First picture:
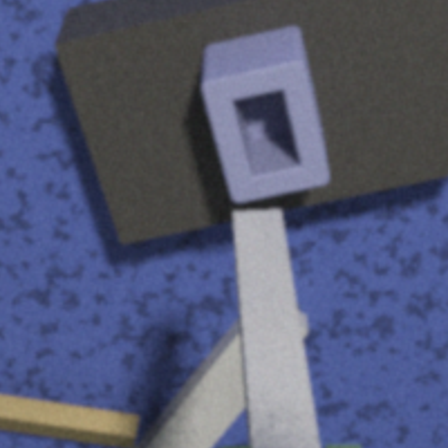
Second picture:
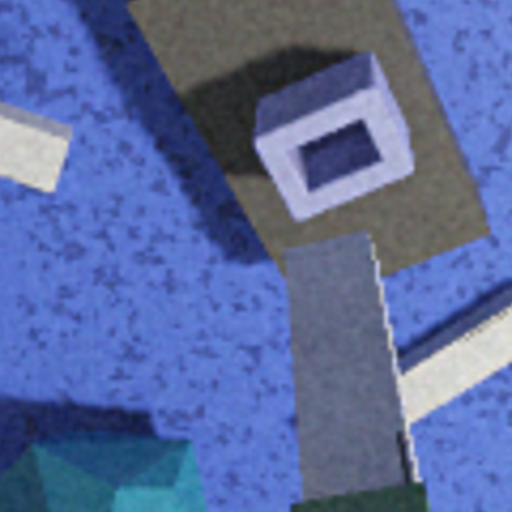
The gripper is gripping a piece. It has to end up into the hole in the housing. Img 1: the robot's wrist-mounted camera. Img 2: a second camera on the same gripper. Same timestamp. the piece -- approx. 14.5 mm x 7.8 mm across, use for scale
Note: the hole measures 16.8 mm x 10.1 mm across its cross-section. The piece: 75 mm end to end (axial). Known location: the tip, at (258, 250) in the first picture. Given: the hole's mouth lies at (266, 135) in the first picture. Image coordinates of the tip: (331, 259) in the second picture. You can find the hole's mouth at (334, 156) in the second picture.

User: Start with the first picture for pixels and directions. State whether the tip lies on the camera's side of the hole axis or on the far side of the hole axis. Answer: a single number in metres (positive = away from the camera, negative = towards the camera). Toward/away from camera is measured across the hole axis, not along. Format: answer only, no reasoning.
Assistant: 0.0005
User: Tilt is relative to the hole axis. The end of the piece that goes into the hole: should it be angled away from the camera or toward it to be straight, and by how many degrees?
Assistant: Toward the camera, 3°
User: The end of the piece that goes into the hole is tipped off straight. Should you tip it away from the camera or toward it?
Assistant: toward
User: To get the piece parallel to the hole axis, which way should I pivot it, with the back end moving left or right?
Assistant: left
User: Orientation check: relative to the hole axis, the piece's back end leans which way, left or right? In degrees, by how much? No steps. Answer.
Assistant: 2° right
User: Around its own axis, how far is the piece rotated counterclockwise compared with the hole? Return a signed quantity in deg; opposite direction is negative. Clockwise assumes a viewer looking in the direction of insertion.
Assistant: -12
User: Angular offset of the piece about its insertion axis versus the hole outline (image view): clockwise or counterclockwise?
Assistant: clockwise
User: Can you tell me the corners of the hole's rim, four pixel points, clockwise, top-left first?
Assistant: (232, 102), (282, 91), (300, 167), (251, 177)
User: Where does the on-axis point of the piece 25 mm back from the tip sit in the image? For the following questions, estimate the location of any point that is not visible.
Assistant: (267, 326)
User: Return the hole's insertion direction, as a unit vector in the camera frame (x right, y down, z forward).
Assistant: [-0.01, -0.53, 0.85]
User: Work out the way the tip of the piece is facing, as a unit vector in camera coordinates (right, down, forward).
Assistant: [-0.05, -0.48, 0.87]
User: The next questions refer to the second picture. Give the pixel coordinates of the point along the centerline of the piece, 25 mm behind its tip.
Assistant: (343, 346)
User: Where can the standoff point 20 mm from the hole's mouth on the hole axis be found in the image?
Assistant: (335, 202)
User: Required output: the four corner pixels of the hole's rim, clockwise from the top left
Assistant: (285, 152), (361, 118), (382, 161), (307, 193)
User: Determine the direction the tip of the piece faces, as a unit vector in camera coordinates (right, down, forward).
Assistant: [-0.08, -0.59, 0.81]
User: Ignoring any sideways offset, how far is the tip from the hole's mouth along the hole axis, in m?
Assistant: 0.0446 m
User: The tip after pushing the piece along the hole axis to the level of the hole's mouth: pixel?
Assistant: (328, 147)
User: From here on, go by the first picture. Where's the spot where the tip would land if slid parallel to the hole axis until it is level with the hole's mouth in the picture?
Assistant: (255, 138)
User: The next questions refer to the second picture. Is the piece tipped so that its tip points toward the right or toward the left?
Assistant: Its tip points toward the left.
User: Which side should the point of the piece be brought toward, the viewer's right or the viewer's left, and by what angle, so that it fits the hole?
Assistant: The viewer's right, 3°
